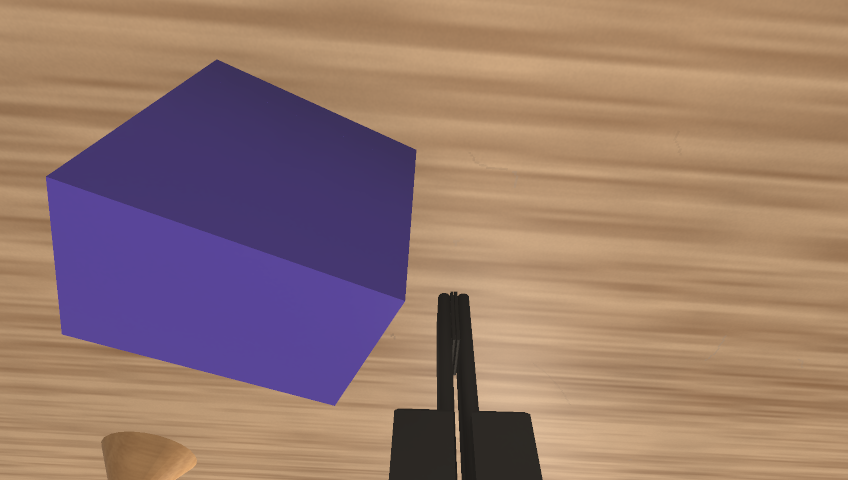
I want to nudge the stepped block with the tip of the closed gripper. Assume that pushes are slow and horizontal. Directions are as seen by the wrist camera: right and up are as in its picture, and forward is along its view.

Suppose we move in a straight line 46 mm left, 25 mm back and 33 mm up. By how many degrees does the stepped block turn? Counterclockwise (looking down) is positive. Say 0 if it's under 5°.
0
